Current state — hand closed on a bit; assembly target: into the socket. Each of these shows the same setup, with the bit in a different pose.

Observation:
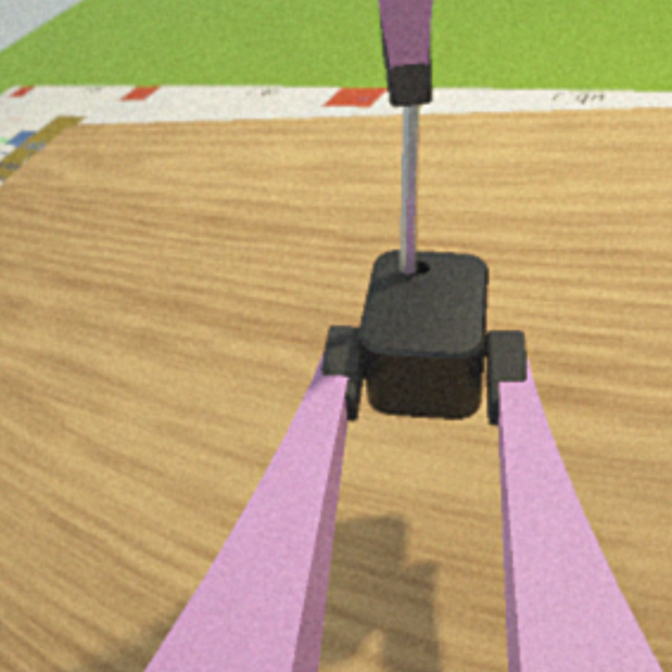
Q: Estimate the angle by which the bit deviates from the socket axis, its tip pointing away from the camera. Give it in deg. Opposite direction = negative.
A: -18

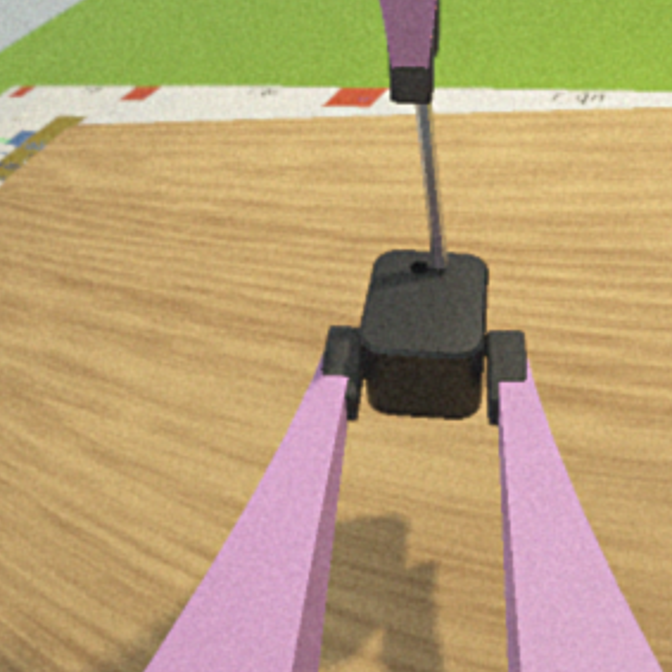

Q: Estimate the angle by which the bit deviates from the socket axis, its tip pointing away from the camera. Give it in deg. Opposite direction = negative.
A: -21

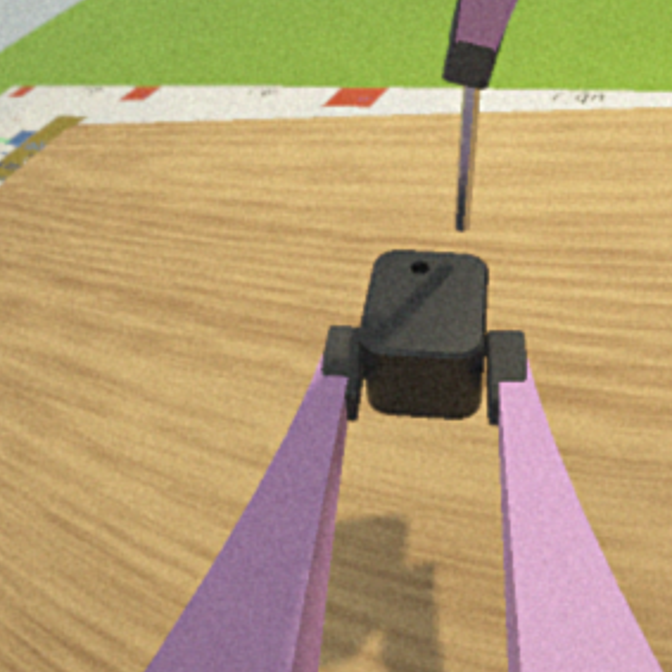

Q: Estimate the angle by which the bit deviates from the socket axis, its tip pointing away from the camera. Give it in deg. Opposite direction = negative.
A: 0

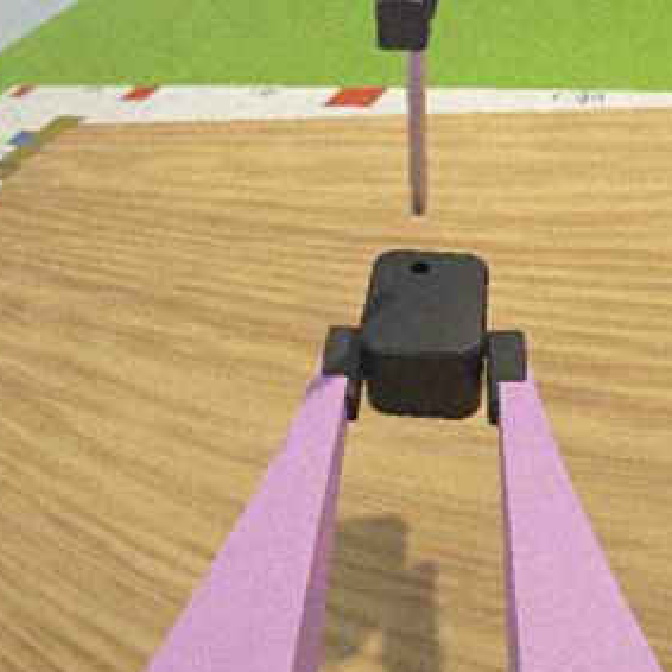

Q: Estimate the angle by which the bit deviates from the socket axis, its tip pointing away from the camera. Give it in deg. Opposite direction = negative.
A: 0

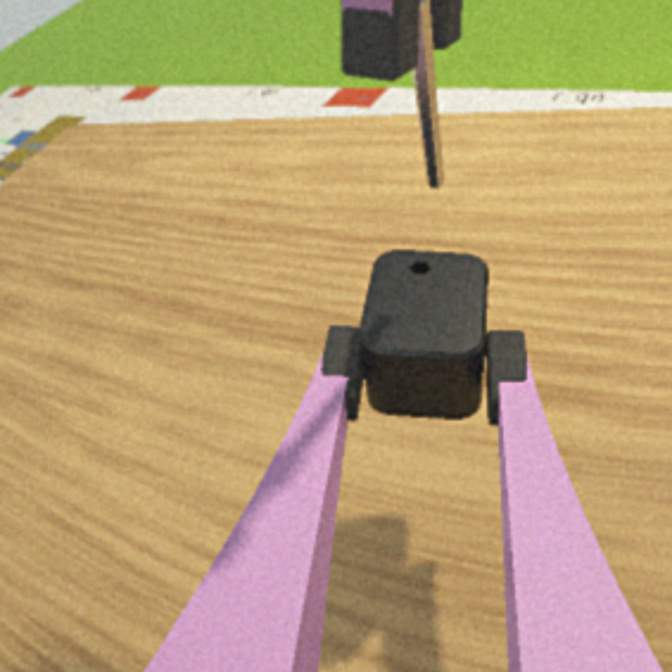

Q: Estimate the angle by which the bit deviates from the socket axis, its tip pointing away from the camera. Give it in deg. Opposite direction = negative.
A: 25
